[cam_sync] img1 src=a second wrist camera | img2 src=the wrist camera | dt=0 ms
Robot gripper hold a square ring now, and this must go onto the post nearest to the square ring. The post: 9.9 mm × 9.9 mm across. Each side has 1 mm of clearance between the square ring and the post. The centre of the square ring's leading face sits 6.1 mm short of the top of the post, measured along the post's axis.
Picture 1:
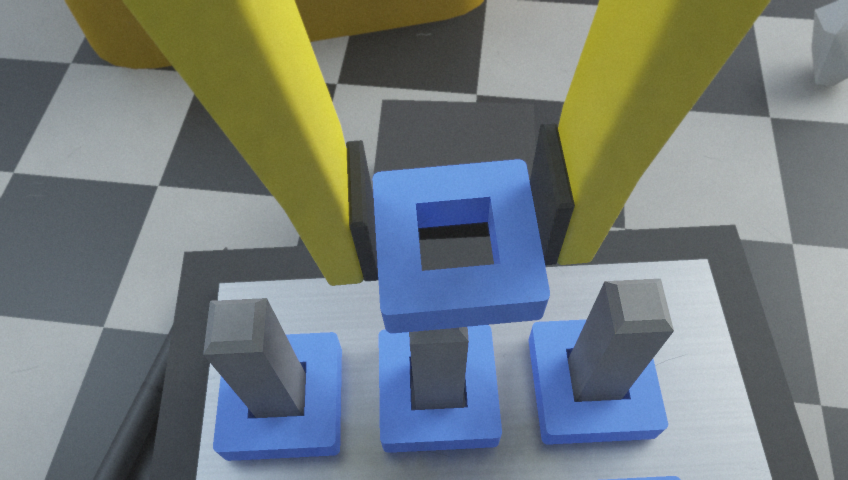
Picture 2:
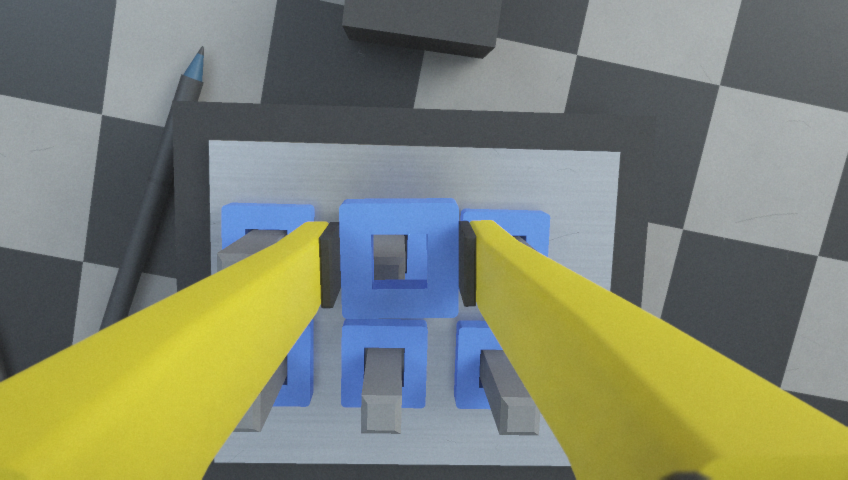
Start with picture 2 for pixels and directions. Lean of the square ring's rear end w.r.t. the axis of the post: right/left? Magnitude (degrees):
left, 1°
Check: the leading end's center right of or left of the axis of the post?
right
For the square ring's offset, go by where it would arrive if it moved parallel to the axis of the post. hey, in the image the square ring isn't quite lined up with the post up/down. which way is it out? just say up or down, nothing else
up
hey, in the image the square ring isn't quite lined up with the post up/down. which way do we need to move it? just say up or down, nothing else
down
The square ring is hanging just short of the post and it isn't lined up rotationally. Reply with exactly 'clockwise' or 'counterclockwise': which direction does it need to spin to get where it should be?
clockwise
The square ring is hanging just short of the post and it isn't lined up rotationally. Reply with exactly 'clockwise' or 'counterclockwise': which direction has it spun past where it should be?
counterclockwise
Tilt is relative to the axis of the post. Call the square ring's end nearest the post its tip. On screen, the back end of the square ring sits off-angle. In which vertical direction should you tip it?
Up
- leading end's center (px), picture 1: [456, 256]
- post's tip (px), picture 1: [437, 311]
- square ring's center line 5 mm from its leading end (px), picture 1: [456, 242]
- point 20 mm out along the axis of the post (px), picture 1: [437, 253]
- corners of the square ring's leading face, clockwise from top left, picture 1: [377, 198], [520, 185], [544, 320], [385, 334]
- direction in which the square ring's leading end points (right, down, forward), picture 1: [0.04, 0.47, 0.88]
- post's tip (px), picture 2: [384, 278]
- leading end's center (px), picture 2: [400, 253]
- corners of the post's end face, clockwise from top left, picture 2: [370, 264], [398, 265], [398, 293], [369, 292]
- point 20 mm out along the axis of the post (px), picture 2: [382, 298]
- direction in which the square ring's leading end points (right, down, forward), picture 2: [-0.02, -0.19, 0.98]
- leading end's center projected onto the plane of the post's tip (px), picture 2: [400, 249]
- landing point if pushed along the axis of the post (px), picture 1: [455, 273]
